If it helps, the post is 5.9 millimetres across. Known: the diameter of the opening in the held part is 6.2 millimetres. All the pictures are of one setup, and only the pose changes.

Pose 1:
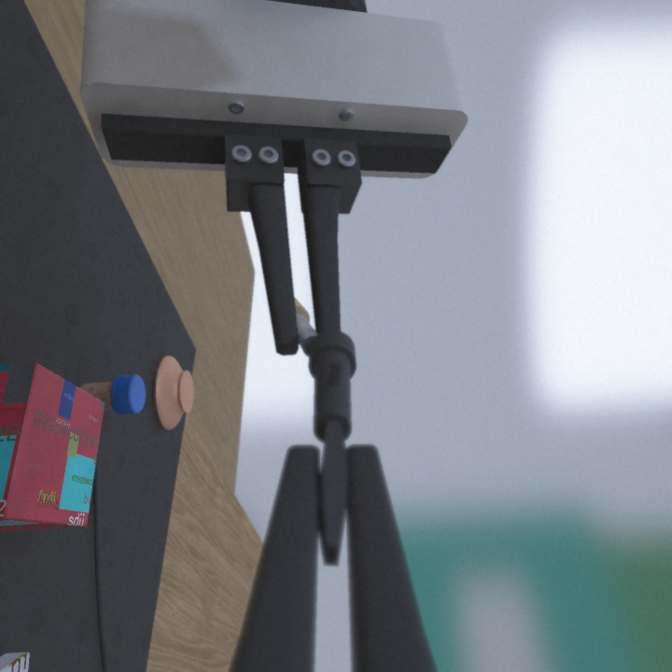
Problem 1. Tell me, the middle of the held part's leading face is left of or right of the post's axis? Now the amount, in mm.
right, 5 mm
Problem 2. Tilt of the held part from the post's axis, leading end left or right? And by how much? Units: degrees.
right, 8°
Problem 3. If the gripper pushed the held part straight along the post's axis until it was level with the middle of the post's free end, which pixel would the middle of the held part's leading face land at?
(331, 348)
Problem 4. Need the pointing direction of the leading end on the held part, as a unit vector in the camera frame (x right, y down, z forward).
[-0.03, -0.44, 0.90]

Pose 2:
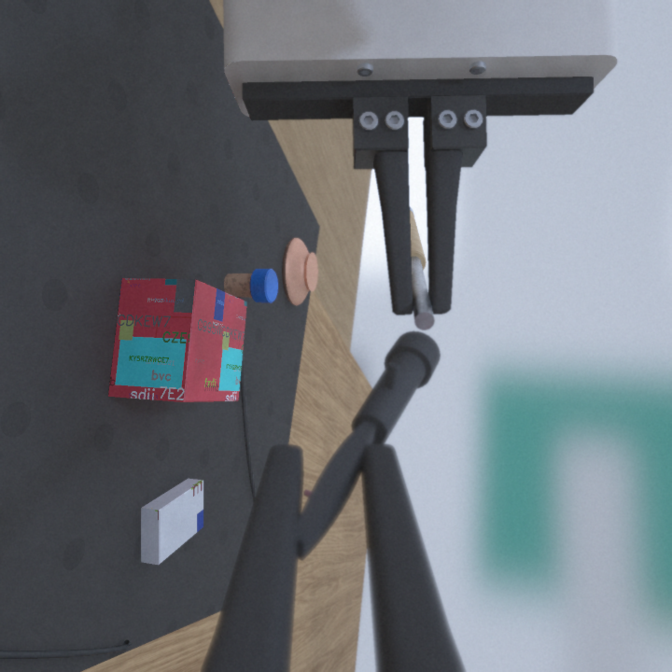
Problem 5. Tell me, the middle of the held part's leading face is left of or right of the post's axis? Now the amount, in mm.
left, 3 mm
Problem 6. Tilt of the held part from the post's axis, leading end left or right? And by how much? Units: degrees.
right, 20°
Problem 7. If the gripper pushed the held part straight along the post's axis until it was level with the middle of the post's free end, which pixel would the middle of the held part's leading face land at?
(411, 312)
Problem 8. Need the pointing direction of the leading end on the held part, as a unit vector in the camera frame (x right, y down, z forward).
[0.40, -0.44, 0.81]

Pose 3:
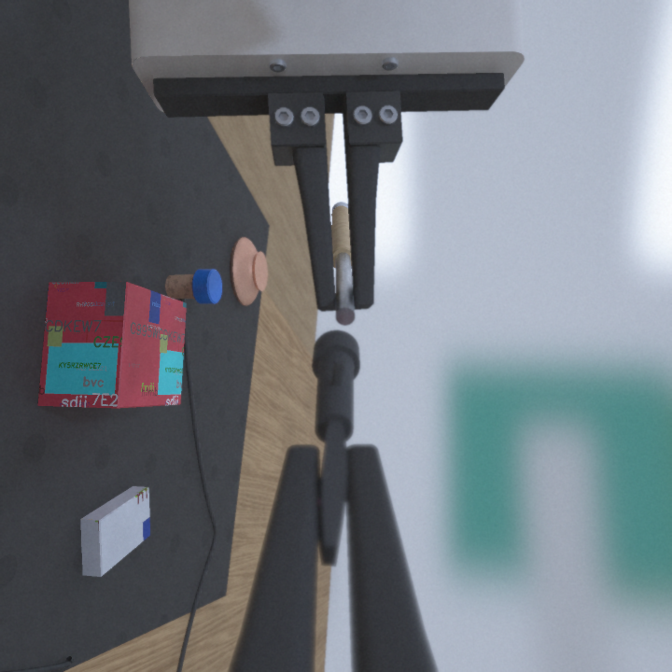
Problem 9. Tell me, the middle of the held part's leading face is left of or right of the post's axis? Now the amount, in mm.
left, 3 mm
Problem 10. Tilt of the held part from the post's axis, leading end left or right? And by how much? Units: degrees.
right, 1°
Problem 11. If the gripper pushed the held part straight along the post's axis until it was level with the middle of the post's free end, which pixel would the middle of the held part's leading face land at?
(336, 314)
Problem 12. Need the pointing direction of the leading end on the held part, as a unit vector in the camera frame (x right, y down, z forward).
[-0.01, -0.44, 0.90]

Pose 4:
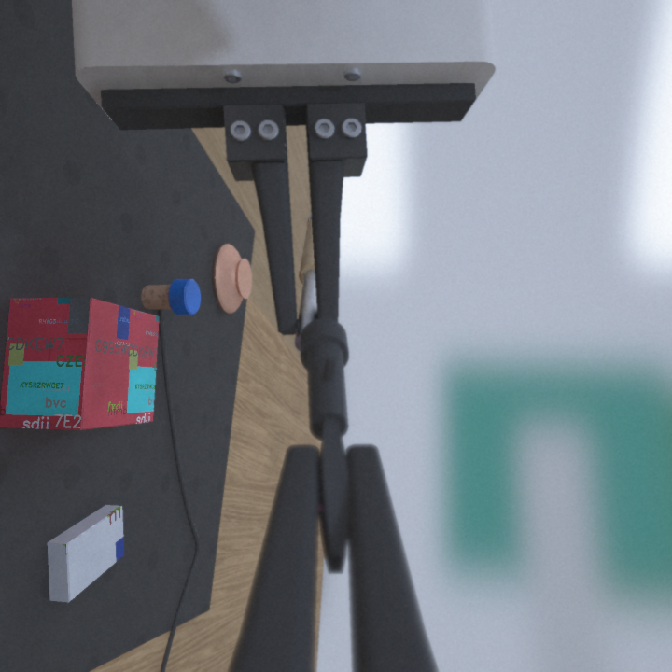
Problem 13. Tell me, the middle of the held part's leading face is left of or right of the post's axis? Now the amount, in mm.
right, 5 mm
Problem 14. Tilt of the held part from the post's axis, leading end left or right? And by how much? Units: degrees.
left, 3°
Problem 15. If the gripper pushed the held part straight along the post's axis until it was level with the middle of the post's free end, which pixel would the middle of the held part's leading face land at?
(324, 319)
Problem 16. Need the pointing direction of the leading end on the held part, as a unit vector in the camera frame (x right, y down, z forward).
[-0.07, -0.52, 0.85]

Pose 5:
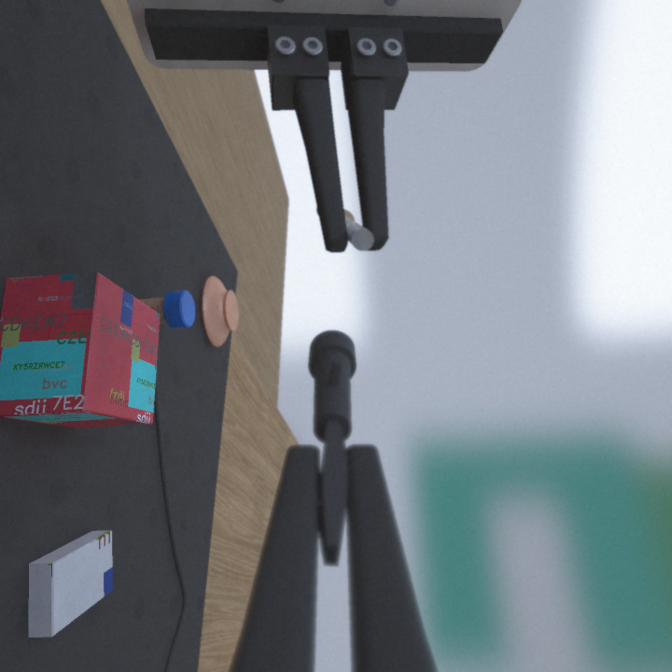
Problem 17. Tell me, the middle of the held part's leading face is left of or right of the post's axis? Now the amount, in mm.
left, 9 mm
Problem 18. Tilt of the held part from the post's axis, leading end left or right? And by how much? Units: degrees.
right, 5°
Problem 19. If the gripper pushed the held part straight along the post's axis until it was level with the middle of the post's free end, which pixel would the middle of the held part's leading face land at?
(328, 335)
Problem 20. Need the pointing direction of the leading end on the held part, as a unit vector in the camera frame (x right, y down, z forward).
[-0.03, -0.44, 0.90]

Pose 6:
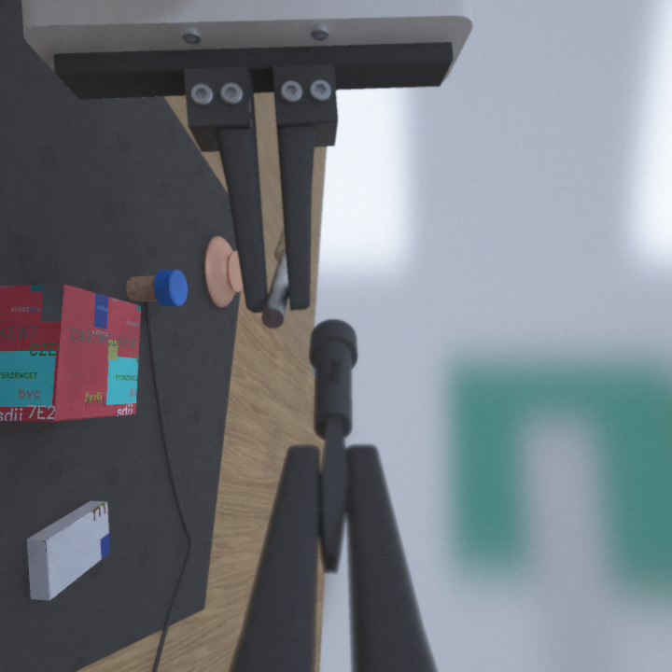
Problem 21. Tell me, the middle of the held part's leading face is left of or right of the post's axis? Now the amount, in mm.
right, 16 mm
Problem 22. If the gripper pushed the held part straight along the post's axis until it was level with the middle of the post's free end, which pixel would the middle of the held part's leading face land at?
(333, 327)
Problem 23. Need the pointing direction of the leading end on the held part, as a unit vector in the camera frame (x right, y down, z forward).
[-0.02, -0.52, 0.86]

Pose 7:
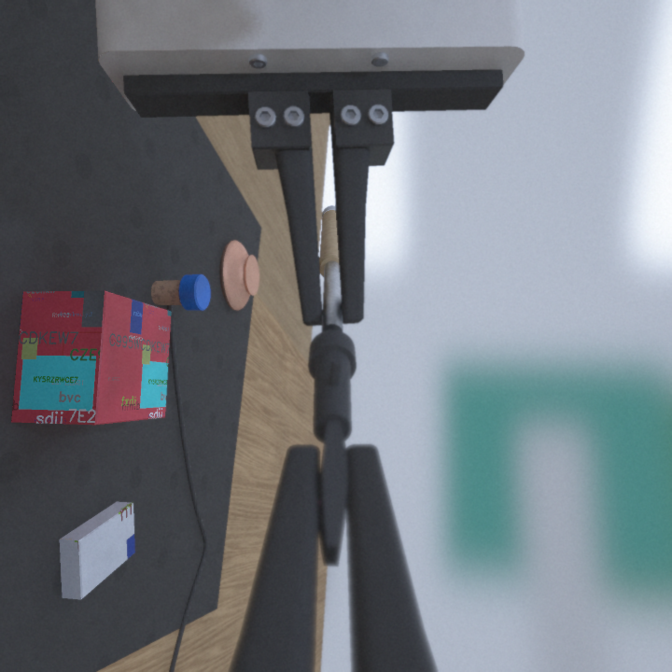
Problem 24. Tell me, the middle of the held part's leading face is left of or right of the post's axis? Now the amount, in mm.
0 mm
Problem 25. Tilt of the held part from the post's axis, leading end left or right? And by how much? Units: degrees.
0°
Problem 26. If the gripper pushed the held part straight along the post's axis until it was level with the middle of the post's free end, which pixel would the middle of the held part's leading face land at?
(332, 333)
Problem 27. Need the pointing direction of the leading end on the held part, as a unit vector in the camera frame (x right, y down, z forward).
[-0.03, -0.44, 0.90]

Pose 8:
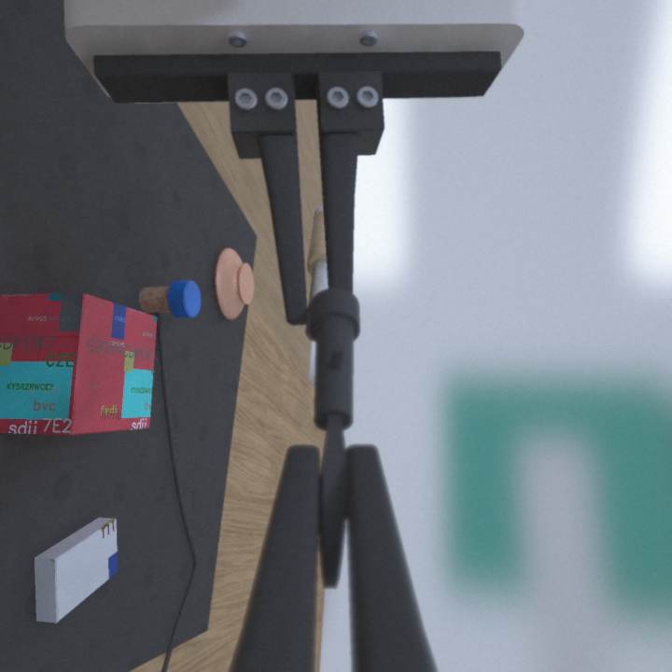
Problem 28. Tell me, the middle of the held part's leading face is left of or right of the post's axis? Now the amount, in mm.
right, 4 mm
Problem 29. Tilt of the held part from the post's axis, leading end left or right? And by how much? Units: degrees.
0°
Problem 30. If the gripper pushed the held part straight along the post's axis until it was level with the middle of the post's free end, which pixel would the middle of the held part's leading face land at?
(335, 302)
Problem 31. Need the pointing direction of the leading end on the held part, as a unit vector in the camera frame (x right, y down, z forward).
[-0.01, -0.71, 0.70]
